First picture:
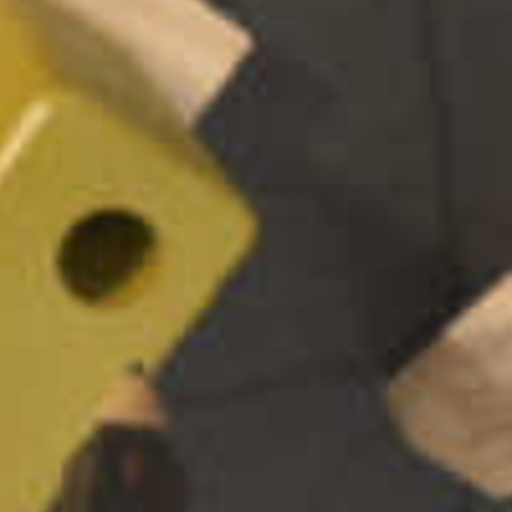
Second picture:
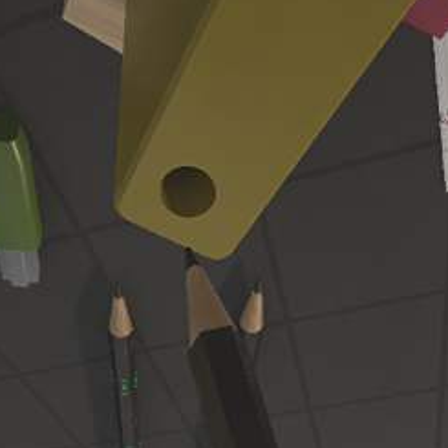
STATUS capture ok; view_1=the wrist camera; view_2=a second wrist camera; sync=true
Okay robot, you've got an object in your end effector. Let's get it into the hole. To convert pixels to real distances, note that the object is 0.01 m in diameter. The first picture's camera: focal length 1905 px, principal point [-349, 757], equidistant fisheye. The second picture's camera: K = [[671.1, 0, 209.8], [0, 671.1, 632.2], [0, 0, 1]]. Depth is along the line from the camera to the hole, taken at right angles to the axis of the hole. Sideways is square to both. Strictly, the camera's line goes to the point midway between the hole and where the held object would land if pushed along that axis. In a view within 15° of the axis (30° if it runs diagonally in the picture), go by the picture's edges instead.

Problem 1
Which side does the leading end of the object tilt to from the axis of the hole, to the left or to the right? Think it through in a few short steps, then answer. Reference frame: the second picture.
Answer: Leading end at [187, 249]
30 mm back along its center line: [228, 391]
If it were straight, that would be at [185, 397]
The difference has a component of 43.7 px to the right
At about 6.16 px/mm, that's 43.7 / 6.16 = 7.1 mm
Its rear end leans asin(7.1 / 30) = 14° that way, so its leading end points to the left
Answer: Left
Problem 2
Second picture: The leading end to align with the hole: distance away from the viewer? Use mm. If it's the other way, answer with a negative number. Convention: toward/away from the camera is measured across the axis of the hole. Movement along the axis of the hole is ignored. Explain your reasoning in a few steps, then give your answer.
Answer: The second picture: leading end at [187, 249], hole at [187, 192]
The first picture: leading end at [137, 366], hole at [110, 259]
Let g be the gap along the axis, d the offset away from the second picture's camera, and s the offset to the right in the second picture
s ≈ 0.2 mm
In the second picture it looks 8.2 mm out along the axis: 0.65 g + 0.76 d = 8.2
In the first picture it looks 9.5 mm out along the axis: 0.4 g - 0.75 d - 0.53 s = 9.5
Solving: g = 17.0 mm, d = -3.7 mm
Answer: 3.7
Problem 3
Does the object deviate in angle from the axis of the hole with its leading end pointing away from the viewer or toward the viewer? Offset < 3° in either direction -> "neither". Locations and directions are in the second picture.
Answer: neither
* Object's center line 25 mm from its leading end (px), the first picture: [123, 494]
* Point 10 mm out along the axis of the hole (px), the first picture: [131, 298]
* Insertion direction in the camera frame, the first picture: [0.02, -0.58, 0.81]
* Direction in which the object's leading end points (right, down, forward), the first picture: [0.26, -0.57, 0.78]
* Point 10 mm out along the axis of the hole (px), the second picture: [187, 235]
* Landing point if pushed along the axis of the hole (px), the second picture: [189, 174]
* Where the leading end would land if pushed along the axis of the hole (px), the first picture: [102, 294]
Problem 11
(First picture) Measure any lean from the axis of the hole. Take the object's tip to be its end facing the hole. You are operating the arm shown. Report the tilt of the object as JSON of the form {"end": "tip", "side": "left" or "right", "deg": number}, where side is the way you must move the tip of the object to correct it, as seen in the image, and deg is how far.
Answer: {"end": "tip", "side": "left", "deg": 12}
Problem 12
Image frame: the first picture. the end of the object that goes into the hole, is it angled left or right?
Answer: right
